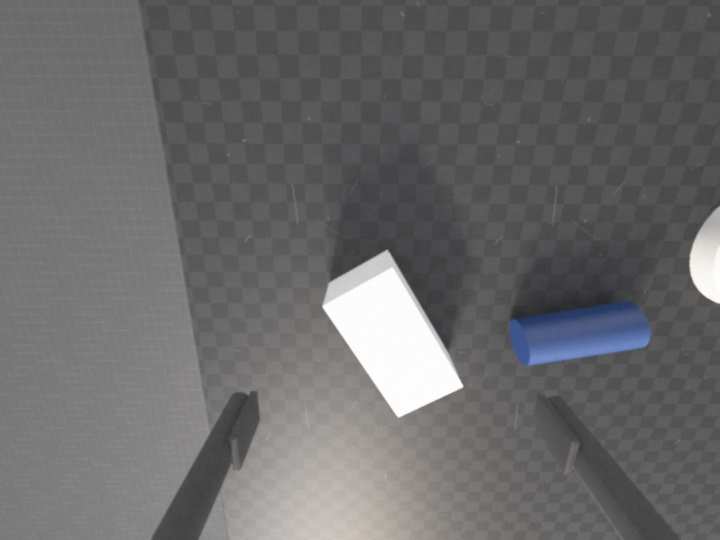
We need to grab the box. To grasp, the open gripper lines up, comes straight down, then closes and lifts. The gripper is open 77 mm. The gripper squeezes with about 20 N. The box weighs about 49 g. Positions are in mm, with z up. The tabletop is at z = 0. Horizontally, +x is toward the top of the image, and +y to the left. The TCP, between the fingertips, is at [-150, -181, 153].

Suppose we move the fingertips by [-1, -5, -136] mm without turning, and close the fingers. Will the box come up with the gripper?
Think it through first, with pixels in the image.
Open fingertips: [325, 264] and [441, 265]
Their height above the table: 17 mm
Way in: clear.
The fingers overlap it by 25 mm from their tips.
They only catch its edge, so the first finger pushes it aside.
Answer: No

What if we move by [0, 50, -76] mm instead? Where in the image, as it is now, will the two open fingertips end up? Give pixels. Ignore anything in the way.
[203, 298] and [357, 299]

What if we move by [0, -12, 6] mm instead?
[299, 421] and [592, 425]

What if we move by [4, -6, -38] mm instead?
[302, 328] and [503, 331]

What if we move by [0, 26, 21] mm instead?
[114, 469] and [460, 474]

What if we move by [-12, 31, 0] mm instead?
[158, 438] and [421, 442]

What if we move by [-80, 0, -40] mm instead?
[300, 487] and [464, 489]
